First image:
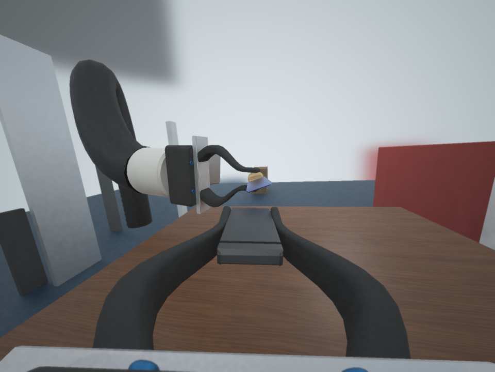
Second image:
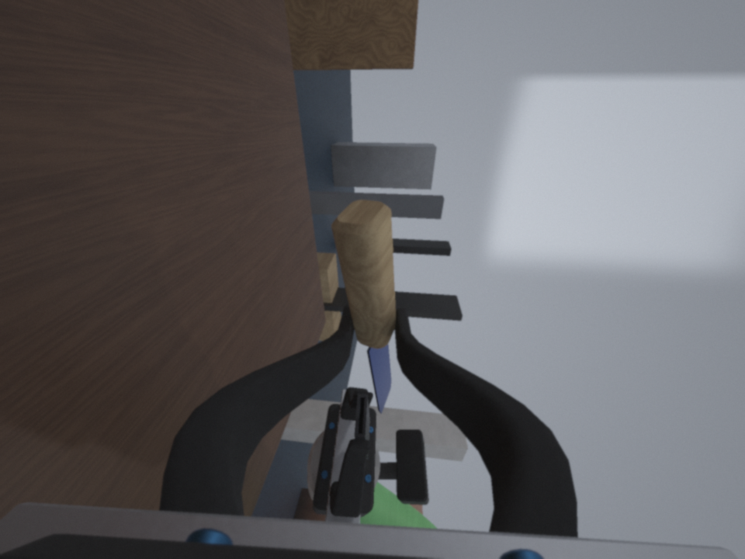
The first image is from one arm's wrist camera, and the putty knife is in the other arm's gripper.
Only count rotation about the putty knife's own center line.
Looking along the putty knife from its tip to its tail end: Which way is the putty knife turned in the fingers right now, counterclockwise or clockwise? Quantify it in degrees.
20.4 degrees counterclockwise
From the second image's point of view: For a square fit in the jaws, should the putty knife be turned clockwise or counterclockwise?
counterclockwise
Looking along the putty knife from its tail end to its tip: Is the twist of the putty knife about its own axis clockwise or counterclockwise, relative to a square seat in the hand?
clockwise
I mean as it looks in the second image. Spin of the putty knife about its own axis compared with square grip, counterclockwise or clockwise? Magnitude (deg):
20.4 degrees clockwise
